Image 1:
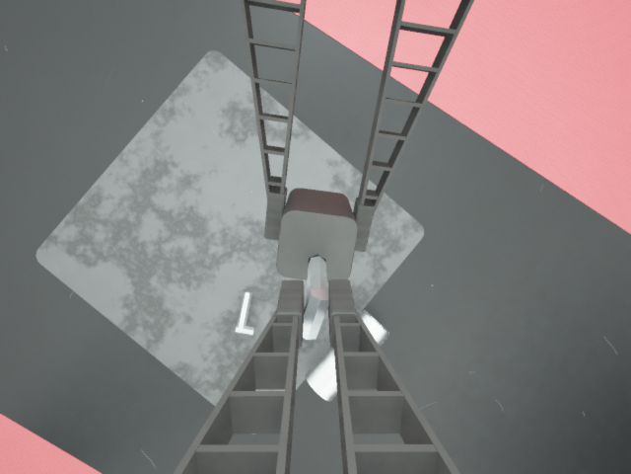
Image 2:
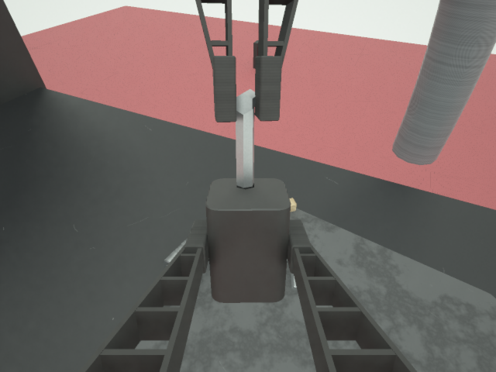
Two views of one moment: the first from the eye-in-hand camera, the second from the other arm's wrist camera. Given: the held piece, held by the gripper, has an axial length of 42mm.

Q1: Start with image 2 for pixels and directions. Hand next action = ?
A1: Twist the held piece 10 degrees counterclockwise, as seen from its rear end. Then guide it straight in.
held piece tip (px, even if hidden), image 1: [316, 263]
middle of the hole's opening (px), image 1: [316, 263]
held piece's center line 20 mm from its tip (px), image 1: [317, 282]
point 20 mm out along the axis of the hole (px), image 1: [316, 282]
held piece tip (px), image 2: [245, 185]
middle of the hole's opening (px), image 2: [245, 185]
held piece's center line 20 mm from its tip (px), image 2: [245, 144]
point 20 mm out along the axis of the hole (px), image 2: [245, 144]
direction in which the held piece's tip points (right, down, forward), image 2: [0.00, 0.92, 0.40]
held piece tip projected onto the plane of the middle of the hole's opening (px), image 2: [245, 185]
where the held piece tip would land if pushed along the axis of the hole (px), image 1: [316, 263]
